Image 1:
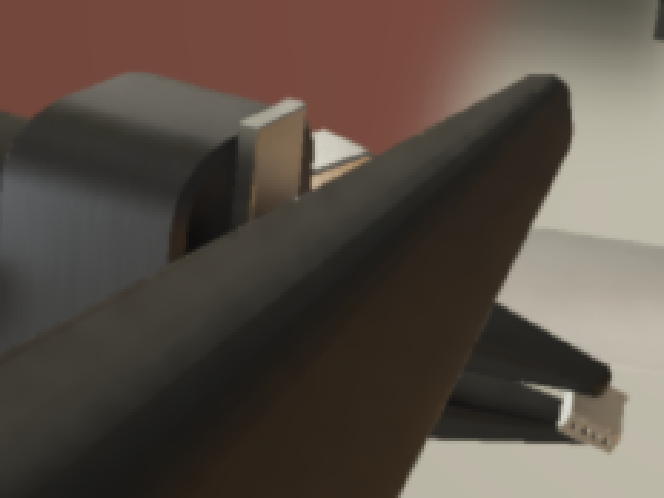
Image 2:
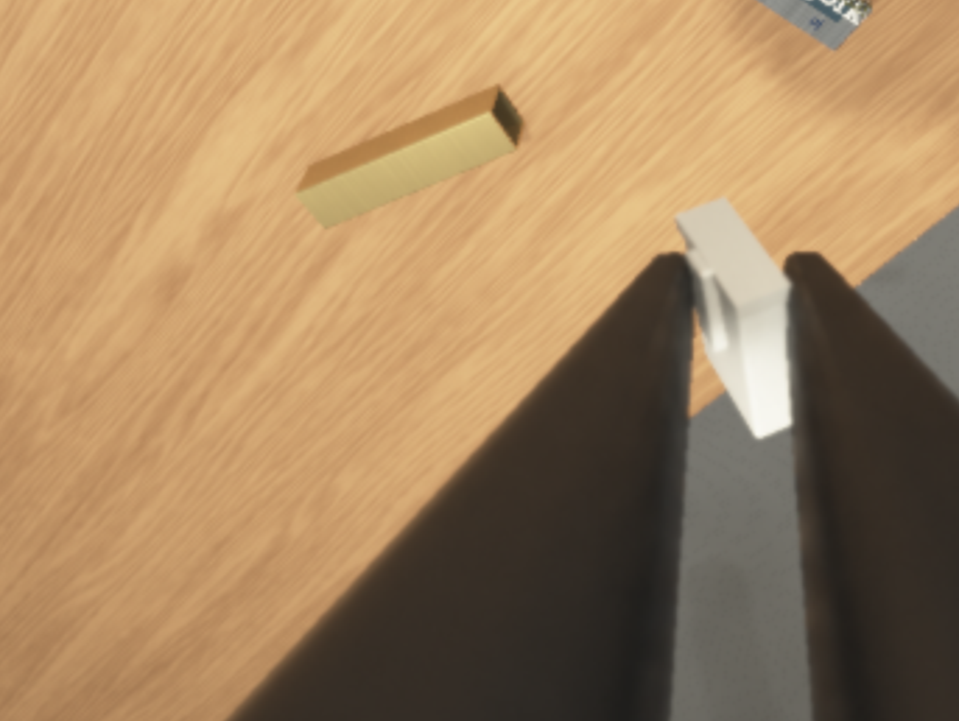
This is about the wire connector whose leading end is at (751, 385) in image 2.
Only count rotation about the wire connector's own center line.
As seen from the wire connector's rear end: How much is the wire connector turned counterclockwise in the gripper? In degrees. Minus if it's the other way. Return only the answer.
24
